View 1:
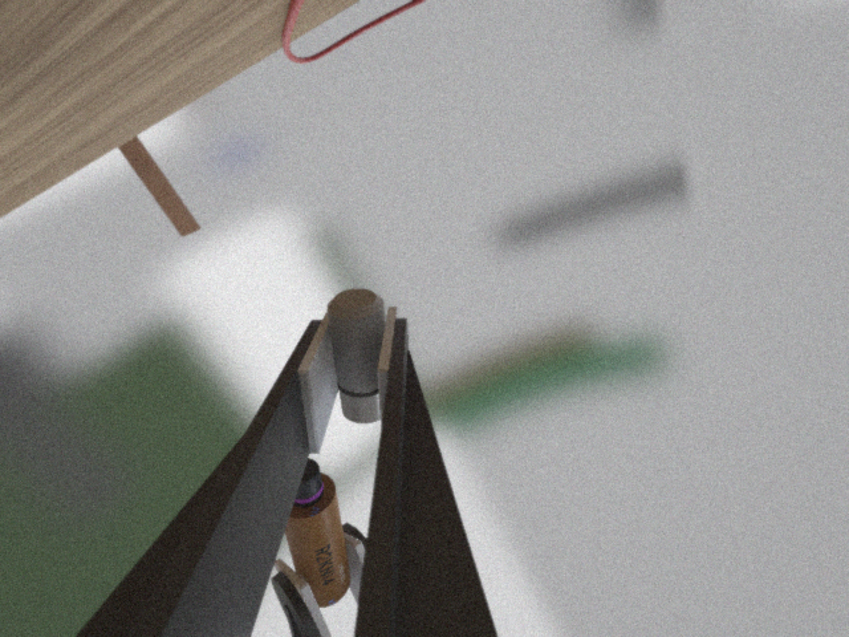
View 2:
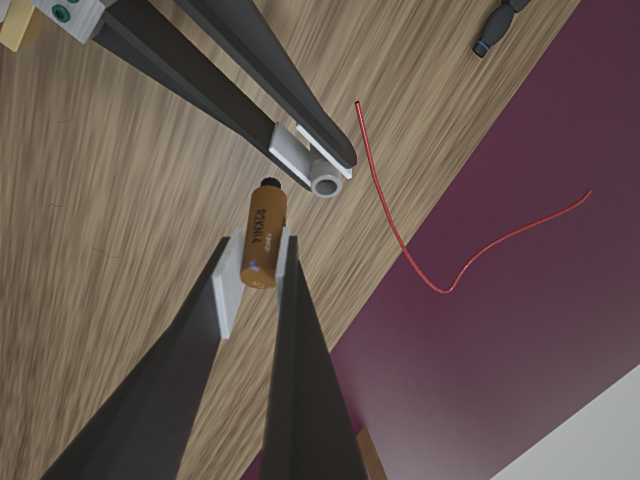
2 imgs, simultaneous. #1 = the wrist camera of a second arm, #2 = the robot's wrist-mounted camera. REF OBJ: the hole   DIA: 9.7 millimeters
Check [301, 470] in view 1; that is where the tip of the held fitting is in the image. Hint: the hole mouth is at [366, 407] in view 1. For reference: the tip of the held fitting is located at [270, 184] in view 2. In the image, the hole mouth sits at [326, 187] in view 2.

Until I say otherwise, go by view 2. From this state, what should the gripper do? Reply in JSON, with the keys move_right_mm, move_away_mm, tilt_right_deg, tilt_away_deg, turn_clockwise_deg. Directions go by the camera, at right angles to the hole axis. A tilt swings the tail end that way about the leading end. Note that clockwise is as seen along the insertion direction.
{"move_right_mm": 23.7, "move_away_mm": 3.7, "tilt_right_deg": 1, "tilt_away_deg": 1, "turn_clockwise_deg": 0}
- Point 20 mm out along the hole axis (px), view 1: [372, 458]
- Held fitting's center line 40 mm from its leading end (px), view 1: [323, 569]
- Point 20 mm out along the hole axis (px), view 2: [328, 222]
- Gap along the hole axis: 2.6 mm
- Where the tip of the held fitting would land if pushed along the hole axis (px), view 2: [271, 180]
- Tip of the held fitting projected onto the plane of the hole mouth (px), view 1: [300, 462]
